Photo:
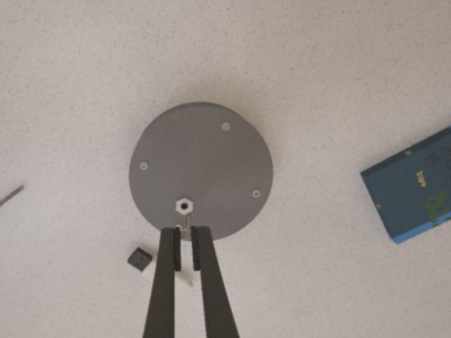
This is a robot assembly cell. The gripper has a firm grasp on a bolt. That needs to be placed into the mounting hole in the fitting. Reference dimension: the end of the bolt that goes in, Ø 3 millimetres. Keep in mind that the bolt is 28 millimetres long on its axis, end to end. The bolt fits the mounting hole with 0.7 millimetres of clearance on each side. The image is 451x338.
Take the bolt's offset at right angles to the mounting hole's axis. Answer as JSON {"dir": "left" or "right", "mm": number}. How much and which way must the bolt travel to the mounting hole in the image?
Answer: {"dir": "left", "mm": 2.4}

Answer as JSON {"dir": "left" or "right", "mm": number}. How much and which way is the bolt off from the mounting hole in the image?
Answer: {"dir": "right", "mm": 2.4}

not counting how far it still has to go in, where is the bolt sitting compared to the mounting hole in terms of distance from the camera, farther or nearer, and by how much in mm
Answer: farther, 1.3 mm

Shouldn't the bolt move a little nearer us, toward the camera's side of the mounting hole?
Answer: Yes

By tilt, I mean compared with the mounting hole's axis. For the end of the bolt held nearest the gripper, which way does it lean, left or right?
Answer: left

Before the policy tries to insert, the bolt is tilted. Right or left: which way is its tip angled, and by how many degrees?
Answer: Right, 6 degrees

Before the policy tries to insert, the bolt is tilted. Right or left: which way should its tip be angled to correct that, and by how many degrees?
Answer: Left, 6 degrees

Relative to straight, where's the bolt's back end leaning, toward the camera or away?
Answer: It's leaning toward the camera.

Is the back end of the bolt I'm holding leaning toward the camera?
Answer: Yes.

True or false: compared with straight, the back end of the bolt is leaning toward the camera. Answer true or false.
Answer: true
